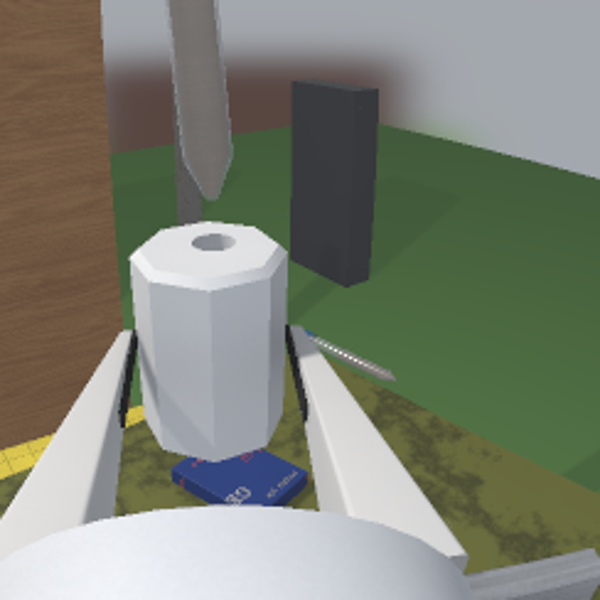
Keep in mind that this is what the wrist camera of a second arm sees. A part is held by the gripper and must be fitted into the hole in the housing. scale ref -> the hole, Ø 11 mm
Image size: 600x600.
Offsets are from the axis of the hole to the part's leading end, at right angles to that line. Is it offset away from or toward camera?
Toward

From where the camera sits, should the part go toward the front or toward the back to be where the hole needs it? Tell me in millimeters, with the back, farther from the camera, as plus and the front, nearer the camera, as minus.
+27.5 mm

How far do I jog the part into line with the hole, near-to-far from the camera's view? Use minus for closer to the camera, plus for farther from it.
+27.5 mm

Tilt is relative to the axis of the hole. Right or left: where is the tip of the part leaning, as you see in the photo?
right

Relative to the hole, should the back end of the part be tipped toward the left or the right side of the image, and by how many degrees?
Toward the right side, 4 degrees
